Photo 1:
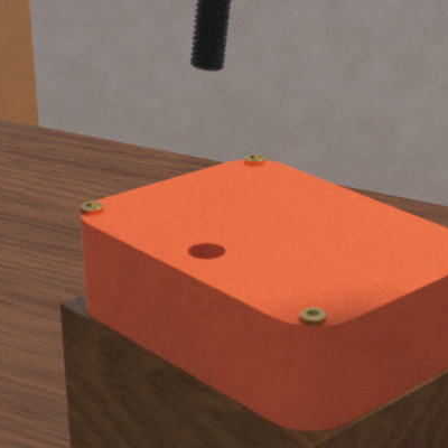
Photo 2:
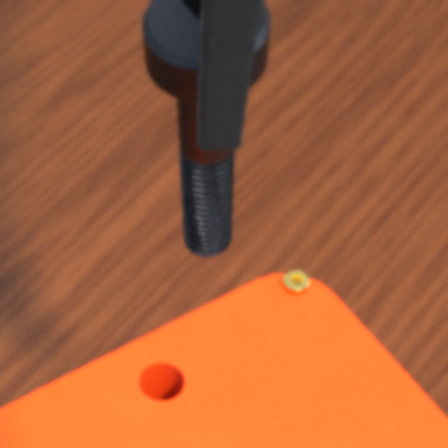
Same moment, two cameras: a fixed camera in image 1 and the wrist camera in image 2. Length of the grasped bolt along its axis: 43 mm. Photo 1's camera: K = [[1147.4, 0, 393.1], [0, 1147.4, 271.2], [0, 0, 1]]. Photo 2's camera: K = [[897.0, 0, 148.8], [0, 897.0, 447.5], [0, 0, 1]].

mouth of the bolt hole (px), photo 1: x=206, y=251
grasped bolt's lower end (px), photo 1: x=206, y=65
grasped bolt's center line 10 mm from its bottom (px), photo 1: x=211, y=24
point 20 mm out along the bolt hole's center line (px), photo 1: x=205, y=174
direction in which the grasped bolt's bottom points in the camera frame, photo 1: [-0.17, 0.88, 0.45]
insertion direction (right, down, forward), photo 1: [-0.06, 0.90, 0.43]
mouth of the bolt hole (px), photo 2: x=161, y=381
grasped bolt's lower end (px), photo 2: x=207, y=238
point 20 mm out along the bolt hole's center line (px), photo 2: x=162, y=322
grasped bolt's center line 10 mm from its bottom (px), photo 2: x=207, y=197
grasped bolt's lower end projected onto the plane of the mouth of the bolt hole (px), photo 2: x=196, y=388
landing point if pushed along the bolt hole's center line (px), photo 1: x=208, y=239
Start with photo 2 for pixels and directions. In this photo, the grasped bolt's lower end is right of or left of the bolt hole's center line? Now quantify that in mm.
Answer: 7.1 mm right
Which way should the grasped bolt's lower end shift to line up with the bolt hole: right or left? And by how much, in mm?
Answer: 7.1 mm left
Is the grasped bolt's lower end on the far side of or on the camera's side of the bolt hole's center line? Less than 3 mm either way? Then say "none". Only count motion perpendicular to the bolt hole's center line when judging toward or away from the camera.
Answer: none
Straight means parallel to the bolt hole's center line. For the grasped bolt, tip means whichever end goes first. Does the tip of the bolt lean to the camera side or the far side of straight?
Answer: It leans to the far side, by 6°.
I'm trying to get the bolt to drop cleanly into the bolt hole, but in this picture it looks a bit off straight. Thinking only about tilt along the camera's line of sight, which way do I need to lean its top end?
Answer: Away from the camera
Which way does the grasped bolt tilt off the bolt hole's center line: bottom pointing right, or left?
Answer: right
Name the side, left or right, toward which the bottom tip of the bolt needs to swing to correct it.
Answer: left
